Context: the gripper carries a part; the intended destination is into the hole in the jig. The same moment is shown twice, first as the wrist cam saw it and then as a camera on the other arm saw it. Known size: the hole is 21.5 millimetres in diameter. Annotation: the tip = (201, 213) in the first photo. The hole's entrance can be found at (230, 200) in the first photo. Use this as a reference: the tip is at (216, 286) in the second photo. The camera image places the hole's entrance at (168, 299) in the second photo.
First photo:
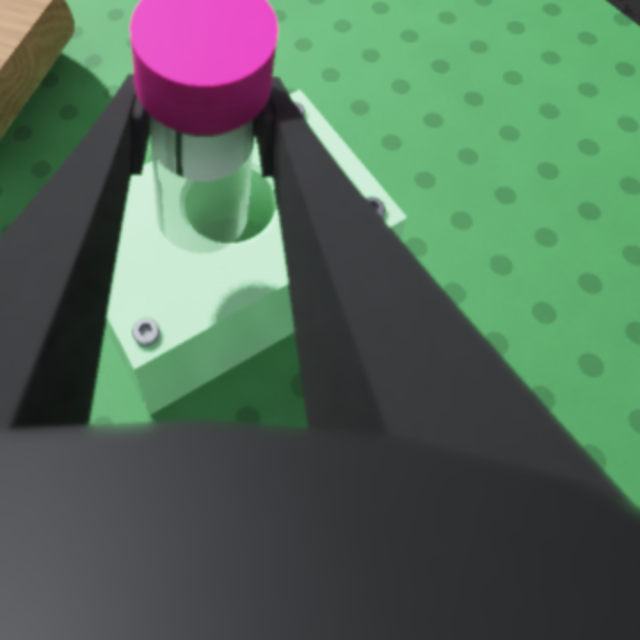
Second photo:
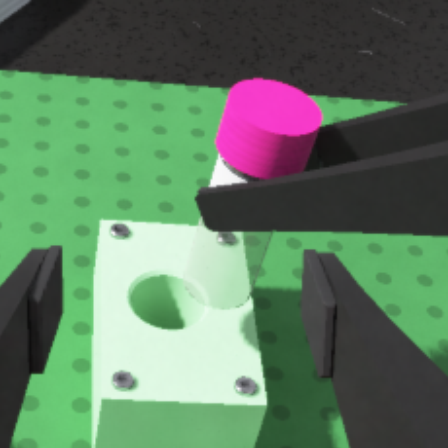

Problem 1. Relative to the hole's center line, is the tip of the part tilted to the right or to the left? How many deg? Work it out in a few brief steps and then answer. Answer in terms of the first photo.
Tip at (201, 213)
50 mm back along its center line: (203, 61)
If it were straight, that would be at (180, 51)
The difference has a component of 22.3 px to the right
At about 6.2 px/mm, that's 22.3 / 6.2 = 3.6 mm
Its top leans asin(3.6 / 50) = 4° that way, so its tip points to the left
Answer: 4° left
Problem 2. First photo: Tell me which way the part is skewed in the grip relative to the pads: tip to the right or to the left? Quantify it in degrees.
0°
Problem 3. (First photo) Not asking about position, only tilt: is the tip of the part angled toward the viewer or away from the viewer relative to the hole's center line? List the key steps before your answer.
Tip at (201, 213)
50 mm back along its center line: (203, 61)
If it were straight, that would be at (180, 51)
The difference has a component of 11.8 px toward the viewer
At about 4.61 px/mm, that's 11.8 / 4.61 = 2.6 mm
Its top leans asin(2.6 / 50) = 3° that way, so its tip points away from the viewer
Answer: away
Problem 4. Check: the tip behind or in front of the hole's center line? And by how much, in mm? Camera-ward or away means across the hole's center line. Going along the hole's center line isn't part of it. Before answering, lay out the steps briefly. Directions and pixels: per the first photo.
The first photo: tip at (201, 213), hole at (230, 200)
The second photo: tip at (216, 286), hole at (168, 299)
Let g be the gap along the axis, d the offset away from the first photo's camera, and s the offset to the right in the first photo
s ≈ -6.5 mm
In the first photo it looks -2.3 mm out along the axis: 0.53 g + 0.85 d + 0.03 s = -2.3
In the second photo it looks 11.9 mm across the axis (right is positive): -0.97 d + 0.23 s = 11.9
Solving: g = 18.2 mm, d = -13.8 mm
Answer: 13.8 mm in front
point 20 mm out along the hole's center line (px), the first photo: (225, 150)
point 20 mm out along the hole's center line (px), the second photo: (178, 248)
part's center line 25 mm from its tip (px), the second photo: (239, 215)
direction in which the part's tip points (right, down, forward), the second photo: [-0.22, 0.75, 0.63]
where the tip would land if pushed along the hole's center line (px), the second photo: (205, 331)
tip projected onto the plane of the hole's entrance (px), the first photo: (207, 256)
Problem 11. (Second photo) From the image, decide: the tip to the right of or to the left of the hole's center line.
right
